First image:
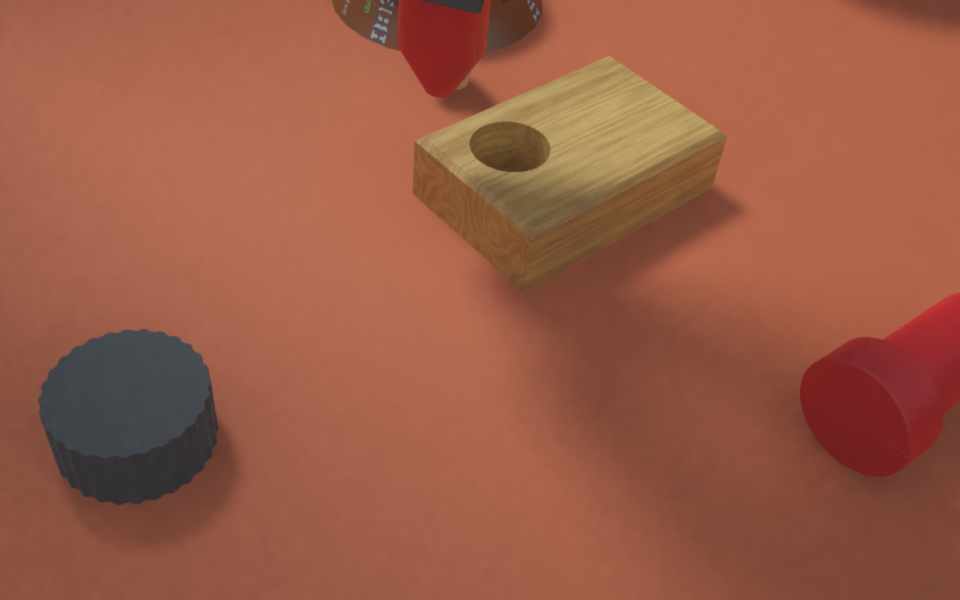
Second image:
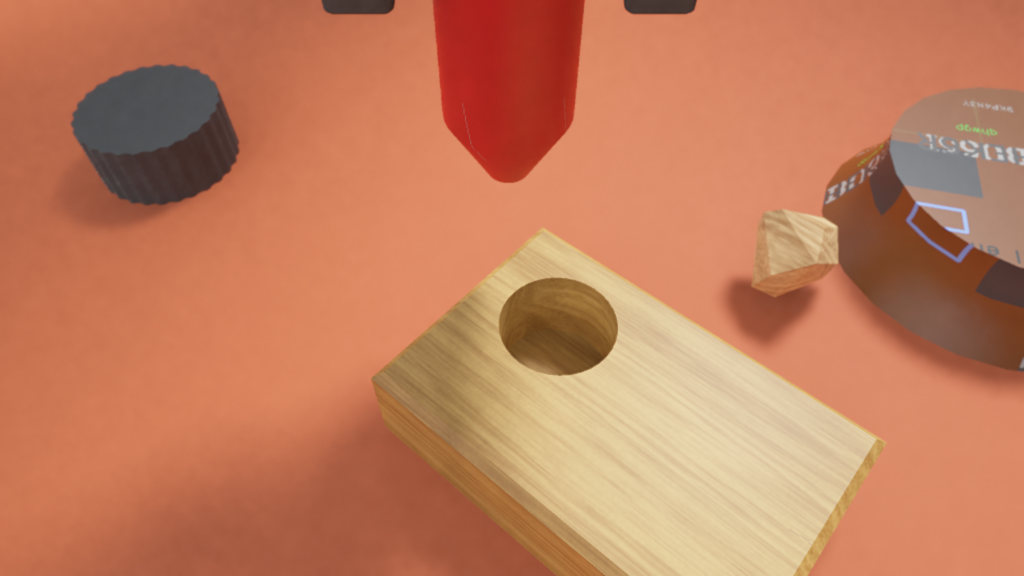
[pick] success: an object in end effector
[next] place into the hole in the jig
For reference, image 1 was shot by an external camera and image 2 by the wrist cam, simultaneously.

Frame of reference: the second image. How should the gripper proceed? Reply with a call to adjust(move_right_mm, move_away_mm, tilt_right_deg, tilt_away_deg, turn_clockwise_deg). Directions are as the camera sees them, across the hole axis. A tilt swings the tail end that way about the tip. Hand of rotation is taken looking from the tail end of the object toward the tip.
adjust(10.8, -19.8, 0, 0, 0)
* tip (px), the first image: (439, 88)
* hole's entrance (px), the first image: (510, 146)
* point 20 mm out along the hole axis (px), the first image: (517, 89)
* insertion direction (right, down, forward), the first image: [-0.08, 0.69, 0.72]
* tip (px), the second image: (508, 168)
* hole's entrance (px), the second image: (558, 324)
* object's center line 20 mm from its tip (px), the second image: (508, 80)
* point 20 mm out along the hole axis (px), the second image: (563, 259)
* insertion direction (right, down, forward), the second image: [0.00, 0.61, 0.79]
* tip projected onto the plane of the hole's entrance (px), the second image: (508, 247)
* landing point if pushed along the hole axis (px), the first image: (435, 155)

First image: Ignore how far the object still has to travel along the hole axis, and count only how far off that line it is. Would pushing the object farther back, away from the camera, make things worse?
No

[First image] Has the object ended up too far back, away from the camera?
No
